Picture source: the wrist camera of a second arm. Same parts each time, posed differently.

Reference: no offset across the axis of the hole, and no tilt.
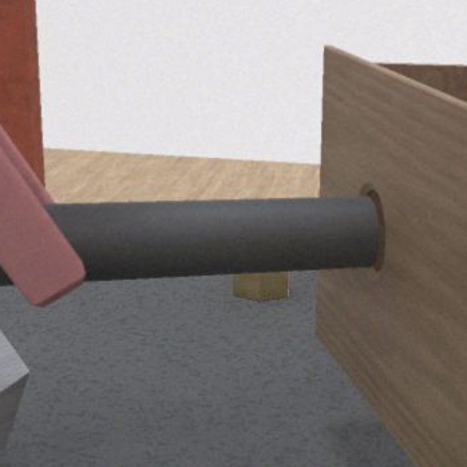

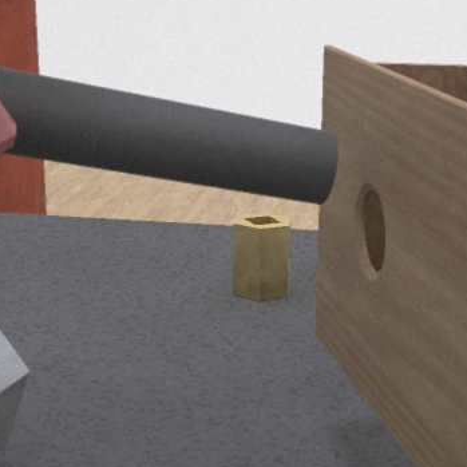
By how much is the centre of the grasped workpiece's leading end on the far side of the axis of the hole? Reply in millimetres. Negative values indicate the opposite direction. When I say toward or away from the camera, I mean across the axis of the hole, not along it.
-3.1
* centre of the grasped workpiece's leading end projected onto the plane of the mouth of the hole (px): (371, 167)
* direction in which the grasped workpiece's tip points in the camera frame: [0.88, 0.12, 0.46]
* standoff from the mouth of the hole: 10.2 mm

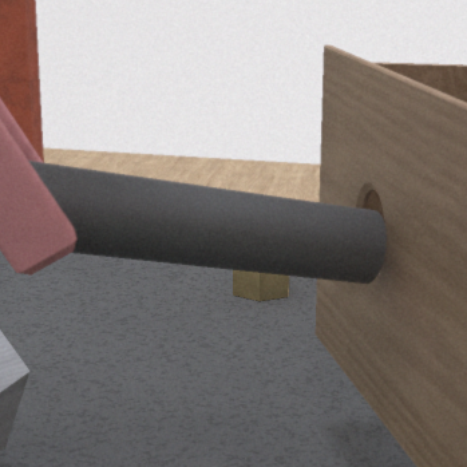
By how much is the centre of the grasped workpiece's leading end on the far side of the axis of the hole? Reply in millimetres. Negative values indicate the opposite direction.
-8.4
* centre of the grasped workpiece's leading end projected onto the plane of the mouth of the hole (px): (382, 246)
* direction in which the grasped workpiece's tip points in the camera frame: [0.85, 0.09, 0.52]
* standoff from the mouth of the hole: 2.8 mm
